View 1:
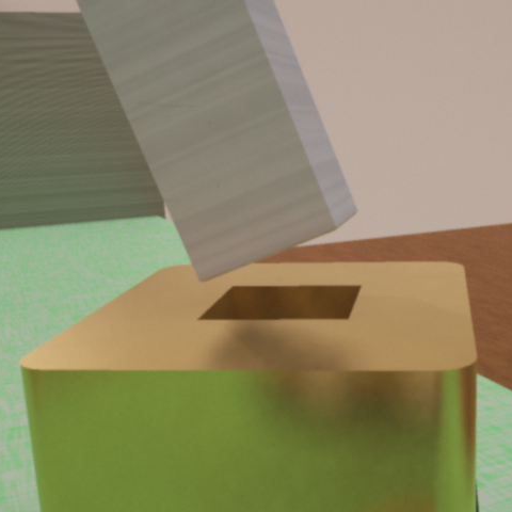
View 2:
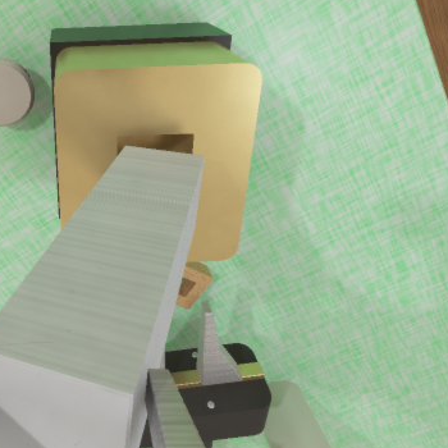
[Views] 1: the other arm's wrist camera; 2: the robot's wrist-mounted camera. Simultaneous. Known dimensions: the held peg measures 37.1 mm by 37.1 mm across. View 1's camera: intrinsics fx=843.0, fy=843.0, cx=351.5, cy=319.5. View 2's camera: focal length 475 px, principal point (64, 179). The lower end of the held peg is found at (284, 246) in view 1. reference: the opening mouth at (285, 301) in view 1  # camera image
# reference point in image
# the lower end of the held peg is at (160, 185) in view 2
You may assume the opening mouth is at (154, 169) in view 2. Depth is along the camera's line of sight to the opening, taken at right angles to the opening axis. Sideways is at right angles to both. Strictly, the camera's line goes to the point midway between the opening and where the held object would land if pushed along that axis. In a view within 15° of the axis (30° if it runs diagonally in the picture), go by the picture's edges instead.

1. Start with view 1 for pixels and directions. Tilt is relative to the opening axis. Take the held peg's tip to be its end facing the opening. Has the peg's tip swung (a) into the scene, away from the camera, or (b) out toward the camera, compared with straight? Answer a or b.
b
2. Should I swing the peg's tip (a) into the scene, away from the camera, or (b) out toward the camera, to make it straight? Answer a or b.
a
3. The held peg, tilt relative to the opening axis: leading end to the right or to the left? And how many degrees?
Right, 20 degrees
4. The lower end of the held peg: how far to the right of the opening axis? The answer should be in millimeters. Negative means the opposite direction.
0.5
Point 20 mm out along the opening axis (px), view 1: (281, 227)
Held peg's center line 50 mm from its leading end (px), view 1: (208, 63)
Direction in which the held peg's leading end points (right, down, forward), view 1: [0.37, 0.91, 0.16]
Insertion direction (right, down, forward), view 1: [0.03, 0.97, 0.26]
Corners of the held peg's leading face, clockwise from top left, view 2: (127, 146), (203, 156), (194, 224), (123, 211)
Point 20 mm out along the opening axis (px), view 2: (161, 187)
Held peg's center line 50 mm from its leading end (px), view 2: (138, 235)
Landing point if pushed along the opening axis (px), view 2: (155, 172)
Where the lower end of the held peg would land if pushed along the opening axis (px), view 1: (287, 302)
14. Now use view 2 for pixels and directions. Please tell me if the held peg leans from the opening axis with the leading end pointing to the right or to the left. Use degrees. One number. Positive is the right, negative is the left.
18
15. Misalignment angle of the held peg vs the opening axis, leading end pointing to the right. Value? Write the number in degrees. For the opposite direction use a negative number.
18
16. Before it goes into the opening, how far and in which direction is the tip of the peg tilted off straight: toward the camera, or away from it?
10° away from the camera
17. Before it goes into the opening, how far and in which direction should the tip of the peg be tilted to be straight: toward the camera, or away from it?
10° toward the camera
